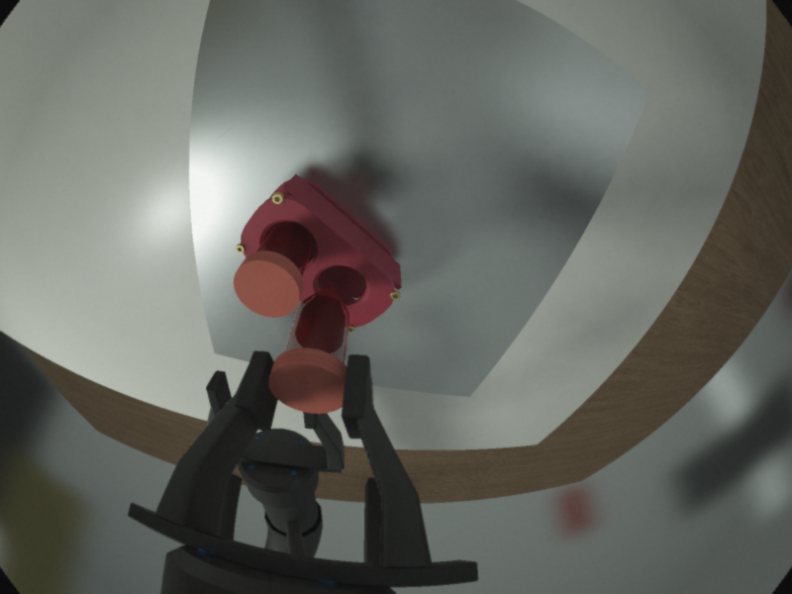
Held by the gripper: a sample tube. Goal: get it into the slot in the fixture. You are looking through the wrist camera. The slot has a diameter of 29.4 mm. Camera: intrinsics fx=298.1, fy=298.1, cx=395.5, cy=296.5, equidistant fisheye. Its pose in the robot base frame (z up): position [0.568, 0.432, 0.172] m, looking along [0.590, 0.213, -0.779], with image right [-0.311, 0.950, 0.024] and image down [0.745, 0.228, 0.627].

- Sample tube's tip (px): [329, 290]
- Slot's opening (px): [341, 288]
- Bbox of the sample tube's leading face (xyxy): [323, 285, 335, 294]
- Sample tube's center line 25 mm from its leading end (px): [322, 319]
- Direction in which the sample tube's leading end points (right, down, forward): [-0.05, -0.58, 0.81]
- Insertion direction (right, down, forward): [-0.02, -0.63, 0.78]
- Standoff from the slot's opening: 7.1 mm
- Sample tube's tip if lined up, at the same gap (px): [339, 296]
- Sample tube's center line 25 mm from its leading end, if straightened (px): [321, 321]
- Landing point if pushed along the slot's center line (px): [331, 282]
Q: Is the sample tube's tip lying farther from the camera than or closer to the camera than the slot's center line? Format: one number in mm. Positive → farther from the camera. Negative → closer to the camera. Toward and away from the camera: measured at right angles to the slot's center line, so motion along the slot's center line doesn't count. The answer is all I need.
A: -2.7
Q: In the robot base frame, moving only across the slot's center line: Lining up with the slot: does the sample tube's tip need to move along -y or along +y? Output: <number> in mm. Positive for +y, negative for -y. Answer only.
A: 6.4
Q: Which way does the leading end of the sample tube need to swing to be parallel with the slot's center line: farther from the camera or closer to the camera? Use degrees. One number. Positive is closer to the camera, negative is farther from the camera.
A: 4
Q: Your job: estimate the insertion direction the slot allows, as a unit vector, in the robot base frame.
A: [0.00, 0.00, -1.00]
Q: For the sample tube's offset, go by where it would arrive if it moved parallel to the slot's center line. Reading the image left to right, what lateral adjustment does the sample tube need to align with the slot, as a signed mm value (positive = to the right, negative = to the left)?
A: +6.3 mm
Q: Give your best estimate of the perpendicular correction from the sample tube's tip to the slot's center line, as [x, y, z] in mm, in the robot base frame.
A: [2.6, 6.4, 0.0]
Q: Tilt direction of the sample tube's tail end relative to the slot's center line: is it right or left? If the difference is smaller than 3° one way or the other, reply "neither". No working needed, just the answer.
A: neither
